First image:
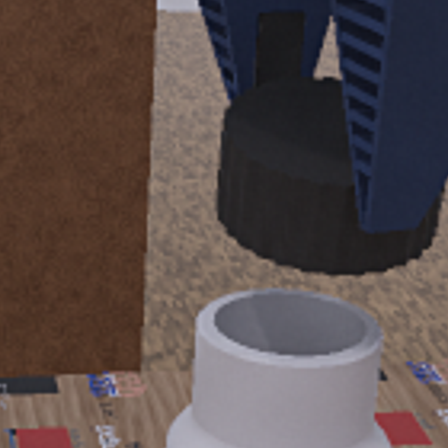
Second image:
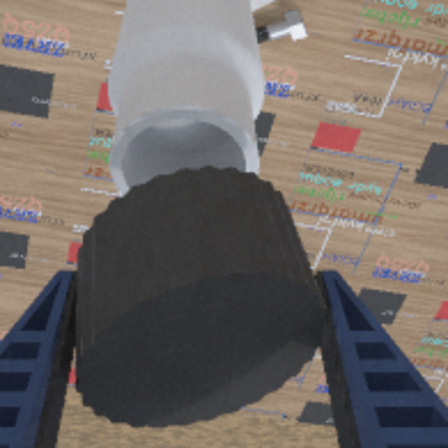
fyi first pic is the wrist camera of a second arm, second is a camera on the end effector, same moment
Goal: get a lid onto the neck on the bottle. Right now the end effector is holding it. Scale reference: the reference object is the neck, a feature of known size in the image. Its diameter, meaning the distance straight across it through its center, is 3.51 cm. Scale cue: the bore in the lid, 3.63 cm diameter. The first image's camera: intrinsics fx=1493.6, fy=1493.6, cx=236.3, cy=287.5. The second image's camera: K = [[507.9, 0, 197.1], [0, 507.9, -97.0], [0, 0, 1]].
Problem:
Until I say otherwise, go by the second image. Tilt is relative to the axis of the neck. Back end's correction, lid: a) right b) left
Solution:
b
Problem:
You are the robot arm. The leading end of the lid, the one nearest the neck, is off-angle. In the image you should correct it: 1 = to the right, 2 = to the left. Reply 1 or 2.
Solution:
1
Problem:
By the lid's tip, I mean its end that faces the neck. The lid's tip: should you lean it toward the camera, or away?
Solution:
away
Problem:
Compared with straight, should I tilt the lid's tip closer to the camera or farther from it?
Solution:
Farther from the camera.
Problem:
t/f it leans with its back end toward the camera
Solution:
false
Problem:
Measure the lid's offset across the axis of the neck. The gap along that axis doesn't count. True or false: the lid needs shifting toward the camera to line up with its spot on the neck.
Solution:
False
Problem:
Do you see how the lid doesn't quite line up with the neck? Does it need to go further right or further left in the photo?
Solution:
It needs to go further left.
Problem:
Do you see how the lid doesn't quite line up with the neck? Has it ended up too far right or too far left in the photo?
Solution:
It's ended up too far right.
